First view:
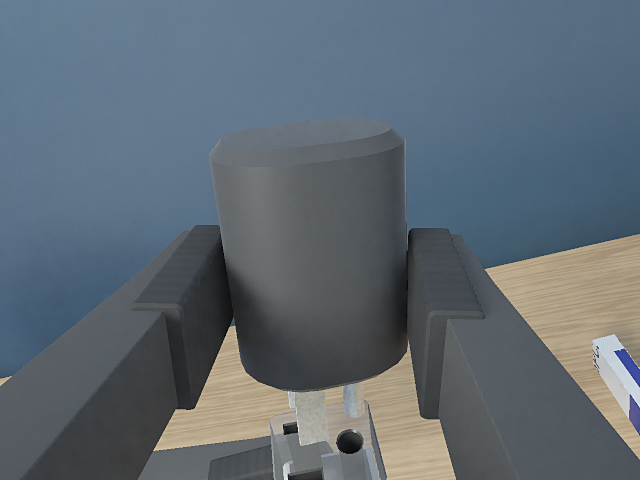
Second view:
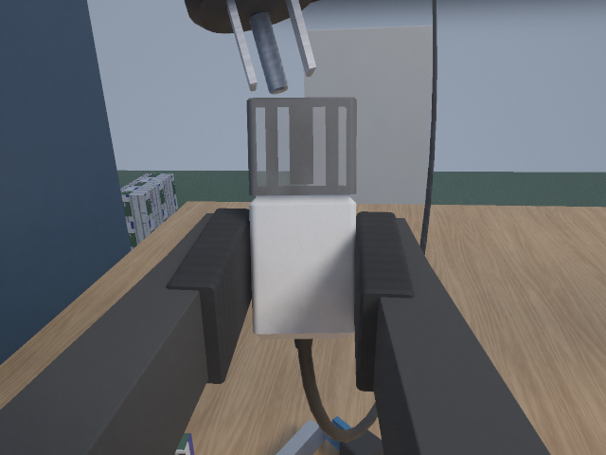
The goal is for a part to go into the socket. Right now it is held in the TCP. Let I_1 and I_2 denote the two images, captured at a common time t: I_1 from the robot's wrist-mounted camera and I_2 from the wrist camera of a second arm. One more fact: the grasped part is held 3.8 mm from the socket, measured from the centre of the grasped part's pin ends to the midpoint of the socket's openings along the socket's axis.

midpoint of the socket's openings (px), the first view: (324, 446)
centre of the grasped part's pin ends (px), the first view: (330, 417)
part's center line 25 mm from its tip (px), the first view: (321, 323)
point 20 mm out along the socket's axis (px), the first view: (314, 391)
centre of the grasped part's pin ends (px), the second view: (281, 86)
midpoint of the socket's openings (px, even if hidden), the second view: (301, 102)
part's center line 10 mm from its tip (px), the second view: (268, 41)
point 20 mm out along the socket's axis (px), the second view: (300, 6)
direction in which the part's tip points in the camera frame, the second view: [0.27, 0.96, 0.09]
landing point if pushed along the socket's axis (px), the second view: (281, 103)
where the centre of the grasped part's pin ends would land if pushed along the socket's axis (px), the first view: (331, 427)
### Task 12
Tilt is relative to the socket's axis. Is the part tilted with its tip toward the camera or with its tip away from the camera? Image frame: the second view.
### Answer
It's tilted 4° with its tip toward the camera.
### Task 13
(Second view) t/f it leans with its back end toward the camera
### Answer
false
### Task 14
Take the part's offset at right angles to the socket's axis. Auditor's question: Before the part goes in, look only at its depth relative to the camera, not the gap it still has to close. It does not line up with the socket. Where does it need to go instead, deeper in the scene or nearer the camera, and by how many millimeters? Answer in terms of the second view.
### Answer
Nearer the camera, 2 mm
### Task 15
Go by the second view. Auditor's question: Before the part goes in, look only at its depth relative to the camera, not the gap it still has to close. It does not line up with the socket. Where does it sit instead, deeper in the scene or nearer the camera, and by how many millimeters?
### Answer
Deeper in the scene, 2 mm
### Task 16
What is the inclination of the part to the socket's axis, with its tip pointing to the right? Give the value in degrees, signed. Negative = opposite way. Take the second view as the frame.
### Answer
15
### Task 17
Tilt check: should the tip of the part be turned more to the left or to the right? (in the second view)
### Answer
left
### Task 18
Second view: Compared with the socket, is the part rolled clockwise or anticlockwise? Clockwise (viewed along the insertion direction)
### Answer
anticlockwise
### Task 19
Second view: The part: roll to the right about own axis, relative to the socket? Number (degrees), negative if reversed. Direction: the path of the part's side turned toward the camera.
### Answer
6
